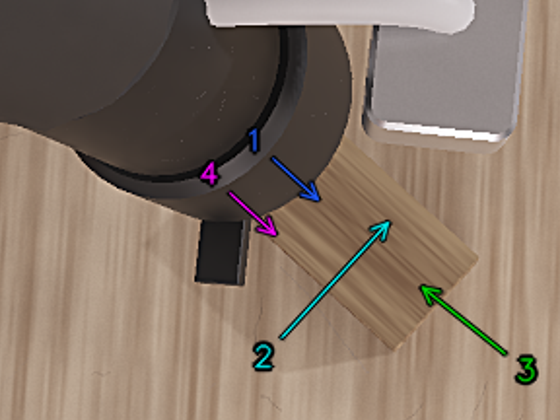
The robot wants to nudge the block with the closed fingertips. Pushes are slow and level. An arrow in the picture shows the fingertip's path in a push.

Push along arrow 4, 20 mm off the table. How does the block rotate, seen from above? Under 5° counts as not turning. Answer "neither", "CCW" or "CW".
CCW
